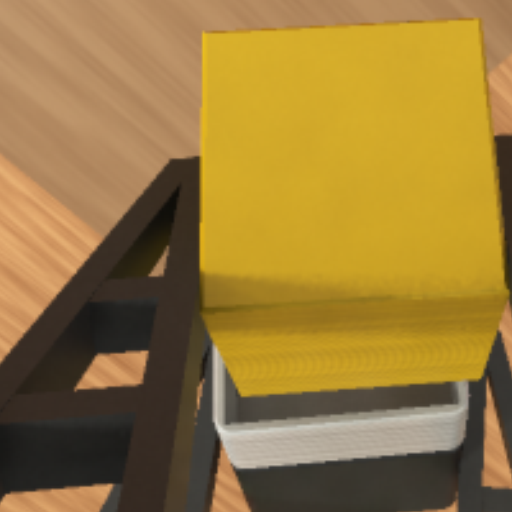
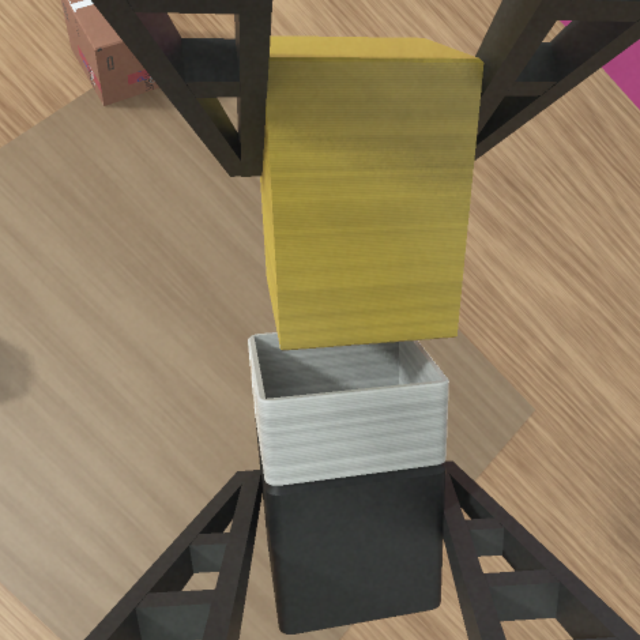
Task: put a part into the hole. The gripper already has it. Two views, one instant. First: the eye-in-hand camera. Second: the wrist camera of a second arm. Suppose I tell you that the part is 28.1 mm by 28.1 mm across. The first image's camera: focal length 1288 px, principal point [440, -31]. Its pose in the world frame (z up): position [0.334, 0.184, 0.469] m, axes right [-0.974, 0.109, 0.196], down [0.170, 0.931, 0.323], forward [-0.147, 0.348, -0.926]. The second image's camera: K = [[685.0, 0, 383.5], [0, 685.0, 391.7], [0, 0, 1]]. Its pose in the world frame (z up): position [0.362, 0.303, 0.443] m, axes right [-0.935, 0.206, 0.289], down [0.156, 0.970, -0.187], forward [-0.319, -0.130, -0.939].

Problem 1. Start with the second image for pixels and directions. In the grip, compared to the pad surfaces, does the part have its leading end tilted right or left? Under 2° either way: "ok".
ok
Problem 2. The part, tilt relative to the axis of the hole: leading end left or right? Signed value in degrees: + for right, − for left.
-1.7
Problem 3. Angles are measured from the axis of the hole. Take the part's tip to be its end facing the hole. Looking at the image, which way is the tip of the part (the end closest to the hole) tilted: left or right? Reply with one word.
left
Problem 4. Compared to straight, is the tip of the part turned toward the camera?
No
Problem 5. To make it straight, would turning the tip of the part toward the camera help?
Yes
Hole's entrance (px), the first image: [336, 301]
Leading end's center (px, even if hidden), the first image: [356, 270]
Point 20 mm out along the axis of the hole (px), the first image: [329, 236]
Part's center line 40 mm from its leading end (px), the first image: [349, 156]
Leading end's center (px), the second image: [354, 307]
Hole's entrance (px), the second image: [340, 356]
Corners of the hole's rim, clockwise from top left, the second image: [253, 335], [399, 323], [443, 380], [265, 398]
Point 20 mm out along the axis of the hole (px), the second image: [336, 243]
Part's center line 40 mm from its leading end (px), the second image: [356, 50]
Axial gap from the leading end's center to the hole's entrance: 9 mm
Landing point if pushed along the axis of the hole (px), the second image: [356, 354]
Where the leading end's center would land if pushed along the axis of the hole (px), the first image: [358, 297]
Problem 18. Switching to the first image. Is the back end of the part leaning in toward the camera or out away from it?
toward
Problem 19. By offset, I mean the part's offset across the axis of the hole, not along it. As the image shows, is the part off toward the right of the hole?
Yes
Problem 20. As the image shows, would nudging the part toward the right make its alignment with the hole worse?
Yes
